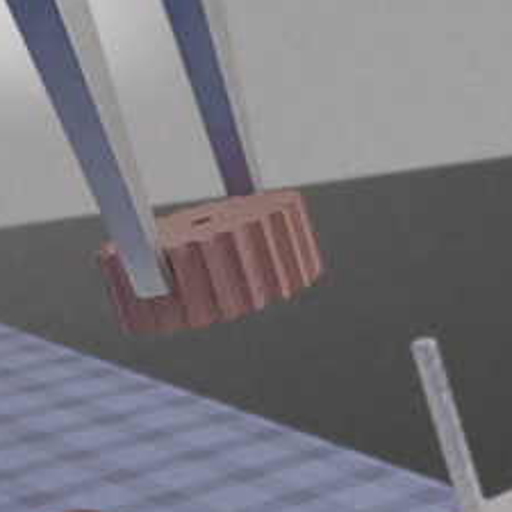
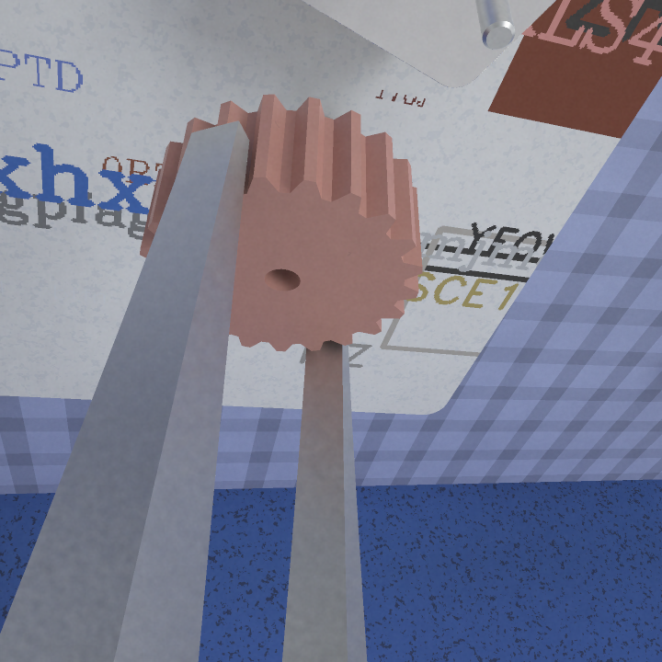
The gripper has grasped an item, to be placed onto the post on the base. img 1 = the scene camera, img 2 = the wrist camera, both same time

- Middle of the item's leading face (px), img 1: (222, 296)
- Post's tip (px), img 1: (422, 341)
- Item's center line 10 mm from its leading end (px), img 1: (208, 252)
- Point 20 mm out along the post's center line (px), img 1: (396, 255)
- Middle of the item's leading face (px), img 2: (288, 202)
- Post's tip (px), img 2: (499, 37)
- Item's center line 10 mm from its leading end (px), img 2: (285, 247)
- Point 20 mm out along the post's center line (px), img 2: (516, 125)
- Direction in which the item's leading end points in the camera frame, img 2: [0.02, -0.84, 0.54]
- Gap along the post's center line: 19.6 mm
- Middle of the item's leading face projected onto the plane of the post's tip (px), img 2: (291, 122)
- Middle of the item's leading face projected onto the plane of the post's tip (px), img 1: (251, 378)
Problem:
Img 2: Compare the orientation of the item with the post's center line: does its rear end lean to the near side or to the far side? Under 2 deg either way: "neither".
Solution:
Near side
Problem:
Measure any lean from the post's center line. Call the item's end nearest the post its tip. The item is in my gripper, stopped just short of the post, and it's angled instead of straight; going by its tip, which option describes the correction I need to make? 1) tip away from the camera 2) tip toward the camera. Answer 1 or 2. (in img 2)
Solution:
2
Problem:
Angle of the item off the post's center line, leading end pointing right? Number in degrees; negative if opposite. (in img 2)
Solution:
0.8
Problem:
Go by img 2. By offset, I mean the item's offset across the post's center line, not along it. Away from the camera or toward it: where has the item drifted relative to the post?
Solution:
Away from it
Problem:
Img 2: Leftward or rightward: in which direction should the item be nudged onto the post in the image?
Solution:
Rightward
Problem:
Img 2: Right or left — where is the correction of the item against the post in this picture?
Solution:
Right
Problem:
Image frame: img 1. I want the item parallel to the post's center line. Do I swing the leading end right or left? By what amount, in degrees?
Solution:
1.4 deg right
